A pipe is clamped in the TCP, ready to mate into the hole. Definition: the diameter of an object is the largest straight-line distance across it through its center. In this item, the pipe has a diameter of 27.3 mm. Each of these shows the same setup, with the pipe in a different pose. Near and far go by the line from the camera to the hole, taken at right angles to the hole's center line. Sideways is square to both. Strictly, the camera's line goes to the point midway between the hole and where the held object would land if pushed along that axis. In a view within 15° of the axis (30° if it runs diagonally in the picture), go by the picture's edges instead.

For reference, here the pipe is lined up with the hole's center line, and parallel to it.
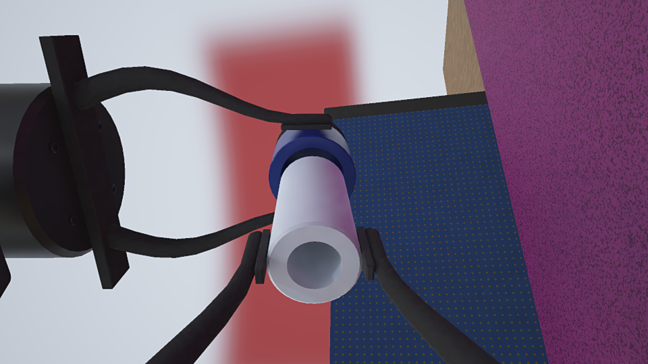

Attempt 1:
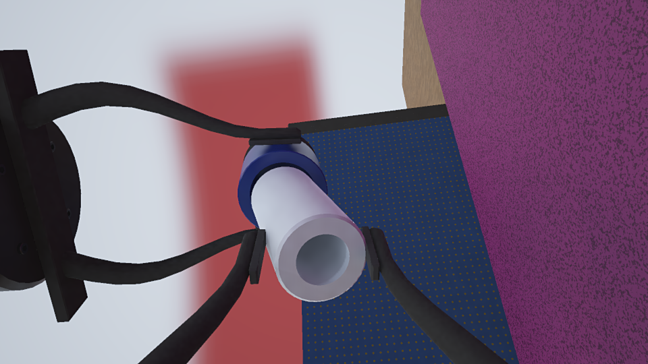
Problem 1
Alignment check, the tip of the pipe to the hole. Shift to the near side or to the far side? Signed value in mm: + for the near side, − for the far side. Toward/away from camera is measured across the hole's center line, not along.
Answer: 0

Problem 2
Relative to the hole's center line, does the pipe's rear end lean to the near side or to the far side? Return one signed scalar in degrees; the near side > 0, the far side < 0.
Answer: +3

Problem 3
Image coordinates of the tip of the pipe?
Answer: (284, 198)

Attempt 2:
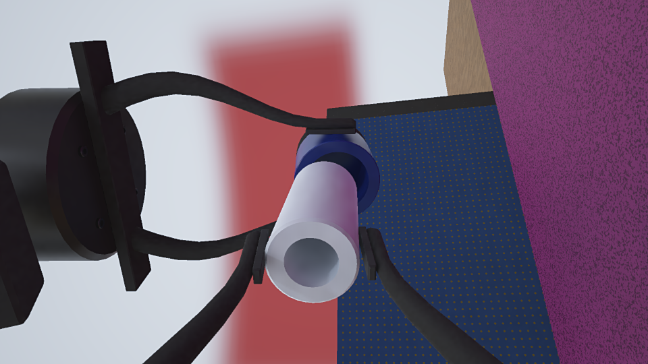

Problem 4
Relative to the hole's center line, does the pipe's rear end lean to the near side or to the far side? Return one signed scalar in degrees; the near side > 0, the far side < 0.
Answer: +4

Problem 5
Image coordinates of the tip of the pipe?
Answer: (324, 192)

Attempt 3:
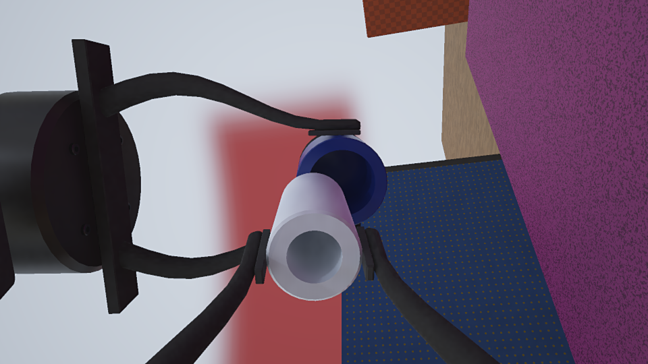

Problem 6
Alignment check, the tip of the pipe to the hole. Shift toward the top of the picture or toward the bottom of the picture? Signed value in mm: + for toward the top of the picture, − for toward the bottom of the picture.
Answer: +9

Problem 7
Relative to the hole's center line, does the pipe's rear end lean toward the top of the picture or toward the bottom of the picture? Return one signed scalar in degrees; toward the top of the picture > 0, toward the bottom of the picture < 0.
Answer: 0

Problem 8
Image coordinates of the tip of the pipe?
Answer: (313, 204)

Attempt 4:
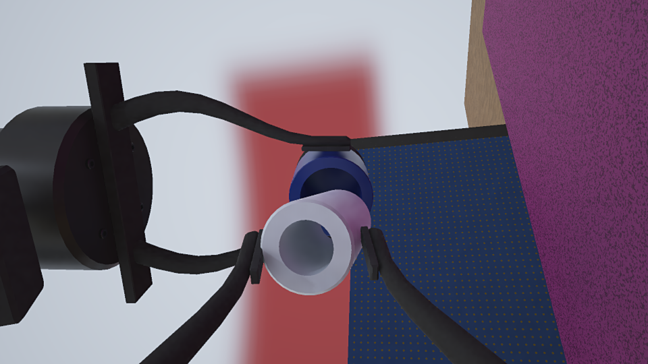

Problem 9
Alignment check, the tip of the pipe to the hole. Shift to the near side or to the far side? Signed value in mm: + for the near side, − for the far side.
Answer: +5

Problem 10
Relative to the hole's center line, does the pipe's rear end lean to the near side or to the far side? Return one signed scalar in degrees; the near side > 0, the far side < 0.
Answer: +16

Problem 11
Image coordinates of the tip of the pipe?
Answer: (338, 221)

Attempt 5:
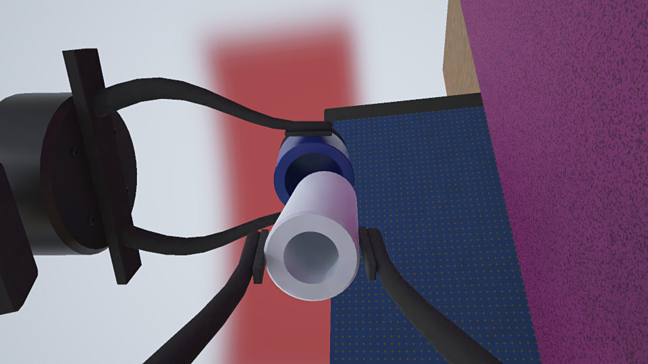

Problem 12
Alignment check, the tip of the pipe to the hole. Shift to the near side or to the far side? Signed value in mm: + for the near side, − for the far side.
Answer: +1

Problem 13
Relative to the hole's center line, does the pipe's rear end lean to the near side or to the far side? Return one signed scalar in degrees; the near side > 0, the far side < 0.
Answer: +9

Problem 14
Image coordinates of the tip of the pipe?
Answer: (324, 202)

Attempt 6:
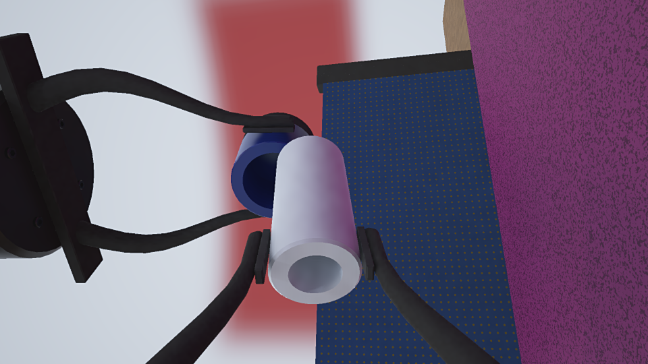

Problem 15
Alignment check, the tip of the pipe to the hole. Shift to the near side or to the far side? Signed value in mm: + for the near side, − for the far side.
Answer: -14

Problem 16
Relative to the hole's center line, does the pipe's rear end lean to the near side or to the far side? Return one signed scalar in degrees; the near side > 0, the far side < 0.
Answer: -7

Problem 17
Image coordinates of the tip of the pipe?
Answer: (310, 165)

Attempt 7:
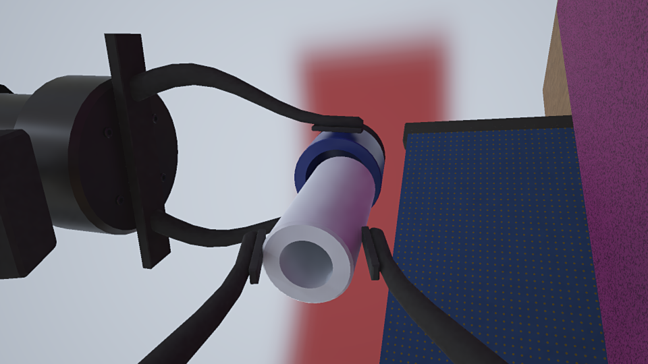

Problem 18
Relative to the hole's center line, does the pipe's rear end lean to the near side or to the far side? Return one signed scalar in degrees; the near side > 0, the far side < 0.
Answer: -3

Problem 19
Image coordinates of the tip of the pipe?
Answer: (342, 187)
